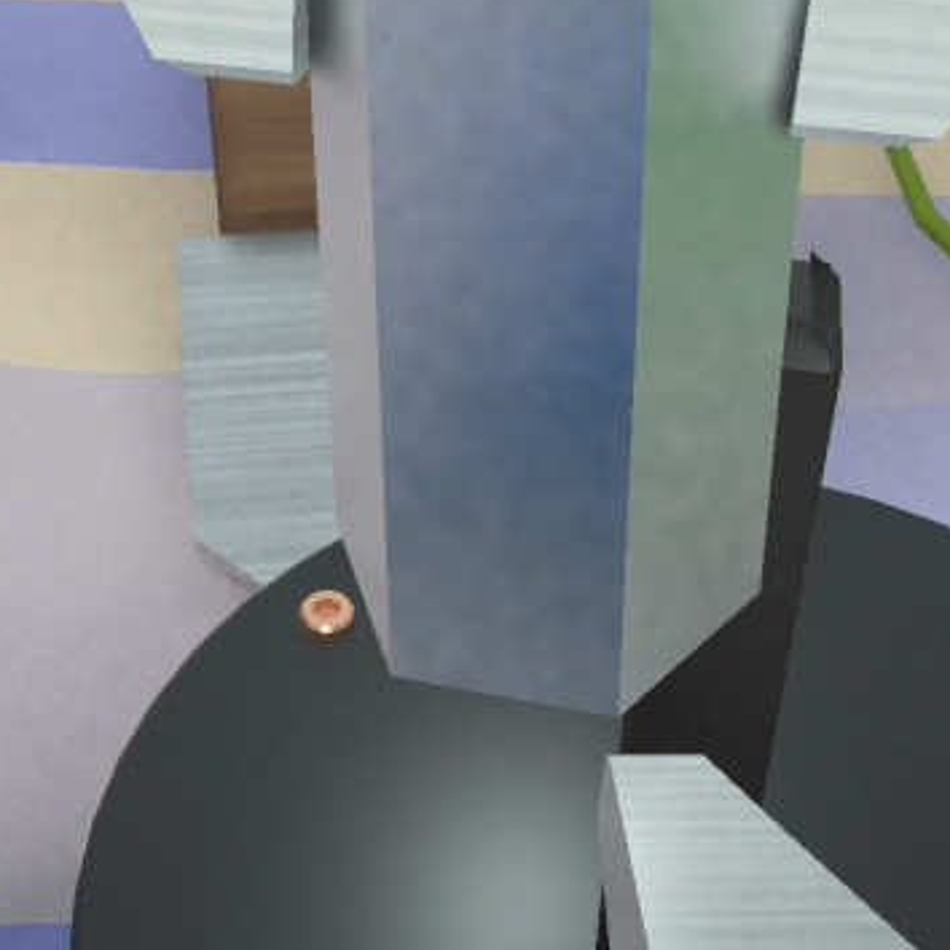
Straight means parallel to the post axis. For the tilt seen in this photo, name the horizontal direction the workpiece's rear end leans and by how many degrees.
Left, 3°

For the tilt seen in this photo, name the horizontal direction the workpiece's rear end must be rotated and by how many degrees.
Right, 3°

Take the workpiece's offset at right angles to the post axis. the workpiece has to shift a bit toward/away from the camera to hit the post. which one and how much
away, 27.3 mm

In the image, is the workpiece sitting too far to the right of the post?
No

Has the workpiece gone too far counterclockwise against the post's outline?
Yes
